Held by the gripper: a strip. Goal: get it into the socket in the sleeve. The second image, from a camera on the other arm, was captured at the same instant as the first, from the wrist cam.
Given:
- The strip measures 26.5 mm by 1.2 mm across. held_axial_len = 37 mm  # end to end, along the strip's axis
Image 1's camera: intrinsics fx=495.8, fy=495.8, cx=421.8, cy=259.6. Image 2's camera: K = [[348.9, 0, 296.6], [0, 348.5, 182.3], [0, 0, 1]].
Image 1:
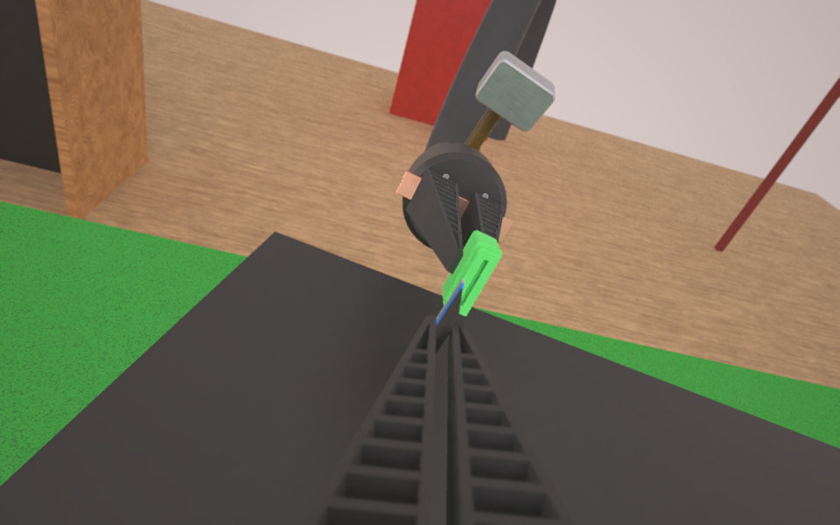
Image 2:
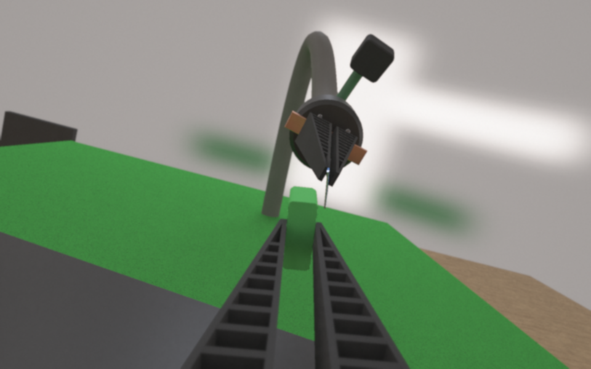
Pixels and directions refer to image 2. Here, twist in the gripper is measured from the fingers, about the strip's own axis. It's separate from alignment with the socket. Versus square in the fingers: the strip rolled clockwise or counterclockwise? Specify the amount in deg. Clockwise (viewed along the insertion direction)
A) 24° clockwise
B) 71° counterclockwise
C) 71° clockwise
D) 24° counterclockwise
A

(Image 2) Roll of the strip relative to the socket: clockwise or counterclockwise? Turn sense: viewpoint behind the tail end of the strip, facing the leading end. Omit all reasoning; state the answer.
Clockwise

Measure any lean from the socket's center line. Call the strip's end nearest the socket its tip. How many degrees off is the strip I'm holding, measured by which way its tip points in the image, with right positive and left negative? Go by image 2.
-7°

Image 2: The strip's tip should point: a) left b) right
b

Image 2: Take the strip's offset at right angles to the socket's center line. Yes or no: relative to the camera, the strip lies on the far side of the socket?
Yes

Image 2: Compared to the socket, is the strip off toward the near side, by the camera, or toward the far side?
Toward the far side, 2 mm.

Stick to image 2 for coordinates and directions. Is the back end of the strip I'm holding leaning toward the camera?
No.

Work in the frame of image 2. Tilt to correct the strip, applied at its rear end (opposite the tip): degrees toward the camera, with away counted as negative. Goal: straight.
4°
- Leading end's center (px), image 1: (447,303)
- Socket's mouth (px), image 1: (473,283)
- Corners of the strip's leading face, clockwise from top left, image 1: (462,278), (464,279), (433,327), (430,325)
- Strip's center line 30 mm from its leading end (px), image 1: (440,338)
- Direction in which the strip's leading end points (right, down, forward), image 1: [0.13, -0.35, 0.93]
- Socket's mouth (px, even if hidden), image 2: (300,216)
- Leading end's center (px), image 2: (326,190)
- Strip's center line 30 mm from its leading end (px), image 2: (328,177)
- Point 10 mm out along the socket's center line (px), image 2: (300,208)
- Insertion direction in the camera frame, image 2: [-0.02, 0.36, -0.93]
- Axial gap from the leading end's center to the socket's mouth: 40 mm
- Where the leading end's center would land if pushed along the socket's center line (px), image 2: (330,217)
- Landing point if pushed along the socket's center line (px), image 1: (443,267)

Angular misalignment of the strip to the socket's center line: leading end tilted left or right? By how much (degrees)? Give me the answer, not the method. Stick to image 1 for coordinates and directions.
Right, 7°

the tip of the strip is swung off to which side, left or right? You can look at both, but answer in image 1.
right

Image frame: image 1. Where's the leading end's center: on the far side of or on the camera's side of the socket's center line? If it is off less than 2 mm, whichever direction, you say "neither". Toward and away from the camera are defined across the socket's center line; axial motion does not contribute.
Camera's side
